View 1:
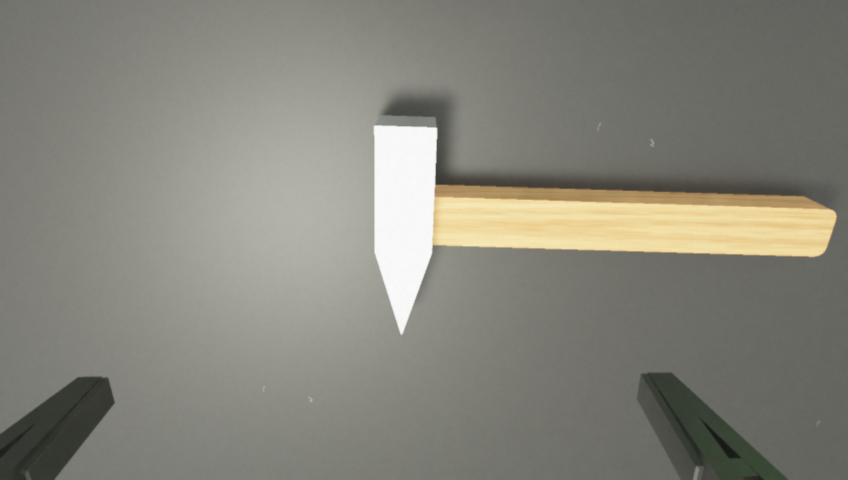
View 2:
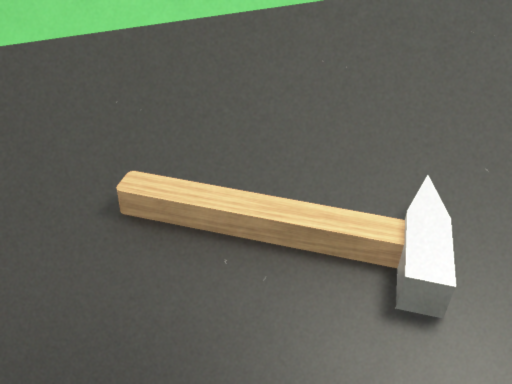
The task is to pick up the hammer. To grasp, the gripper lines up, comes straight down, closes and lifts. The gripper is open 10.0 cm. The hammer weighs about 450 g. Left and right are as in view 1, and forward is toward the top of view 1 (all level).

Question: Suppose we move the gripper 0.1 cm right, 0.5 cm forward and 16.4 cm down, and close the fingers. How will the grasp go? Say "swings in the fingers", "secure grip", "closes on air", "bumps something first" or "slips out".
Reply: secure grip

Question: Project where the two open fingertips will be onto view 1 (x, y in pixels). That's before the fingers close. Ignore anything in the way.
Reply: [296, 156] and [515, 154]

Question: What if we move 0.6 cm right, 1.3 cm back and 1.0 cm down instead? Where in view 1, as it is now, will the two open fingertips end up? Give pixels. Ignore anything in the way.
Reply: [174, 409] and [639, 406]

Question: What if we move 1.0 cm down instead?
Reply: [138, 358] and [620, 354]

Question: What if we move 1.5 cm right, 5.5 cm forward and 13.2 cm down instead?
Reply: [303, 45] and [573, 43]

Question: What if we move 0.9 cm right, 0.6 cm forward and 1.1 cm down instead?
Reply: [174, 331] and [666, 328]

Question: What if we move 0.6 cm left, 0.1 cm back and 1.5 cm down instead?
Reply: [120, 350] and [584, 347]

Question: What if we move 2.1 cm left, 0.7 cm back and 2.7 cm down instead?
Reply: [88, 344] and [506, 341]
